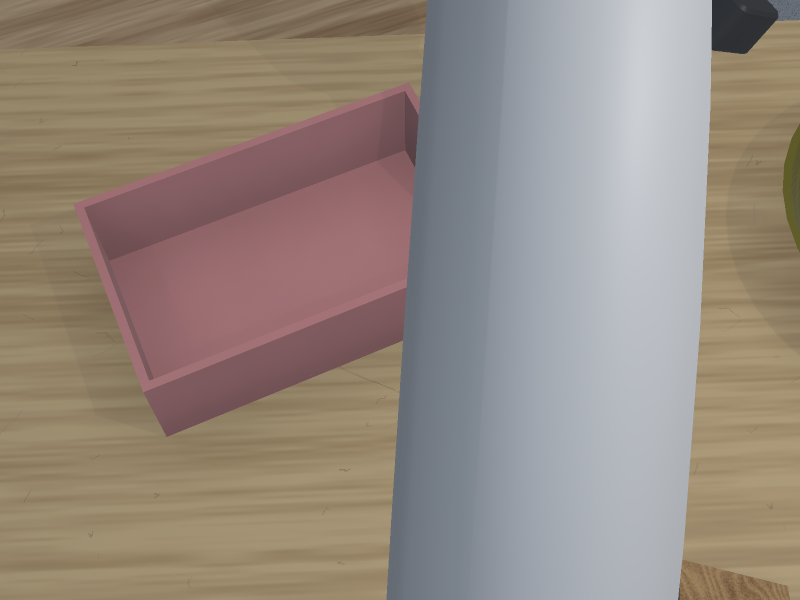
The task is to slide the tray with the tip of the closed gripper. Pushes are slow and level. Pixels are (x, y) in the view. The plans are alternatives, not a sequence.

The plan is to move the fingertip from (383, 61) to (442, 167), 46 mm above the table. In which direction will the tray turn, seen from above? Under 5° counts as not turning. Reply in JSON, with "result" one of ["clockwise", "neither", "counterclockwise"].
{"result": "clockwise"}

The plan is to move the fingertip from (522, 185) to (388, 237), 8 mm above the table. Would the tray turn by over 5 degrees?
No.

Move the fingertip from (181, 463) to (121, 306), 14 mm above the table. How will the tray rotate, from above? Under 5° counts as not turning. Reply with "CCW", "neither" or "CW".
CW

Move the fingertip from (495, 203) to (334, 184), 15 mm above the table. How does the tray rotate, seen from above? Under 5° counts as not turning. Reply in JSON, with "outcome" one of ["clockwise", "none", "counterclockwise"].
{"outcome": "counterclockwise"}

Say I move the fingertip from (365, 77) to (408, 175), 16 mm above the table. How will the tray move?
It slides, and turns clockwise by about 15° (seen from above).

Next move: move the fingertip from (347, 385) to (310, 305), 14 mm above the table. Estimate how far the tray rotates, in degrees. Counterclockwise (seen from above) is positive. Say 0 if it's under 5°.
0

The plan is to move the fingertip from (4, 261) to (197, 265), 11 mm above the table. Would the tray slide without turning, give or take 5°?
Yes.

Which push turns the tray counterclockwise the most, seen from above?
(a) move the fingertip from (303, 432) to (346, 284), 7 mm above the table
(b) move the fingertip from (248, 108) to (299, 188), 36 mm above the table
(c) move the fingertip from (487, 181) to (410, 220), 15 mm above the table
(a)

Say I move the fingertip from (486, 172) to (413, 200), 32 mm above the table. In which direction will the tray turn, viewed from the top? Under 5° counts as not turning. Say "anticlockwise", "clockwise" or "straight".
straight

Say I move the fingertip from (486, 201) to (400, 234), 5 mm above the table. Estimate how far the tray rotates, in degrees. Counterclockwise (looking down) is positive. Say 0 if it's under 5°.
0

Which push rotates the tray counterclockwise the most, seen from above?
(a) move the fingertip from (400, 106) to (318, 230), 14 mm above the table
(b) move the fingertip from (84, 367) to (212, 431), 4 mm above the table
(b)
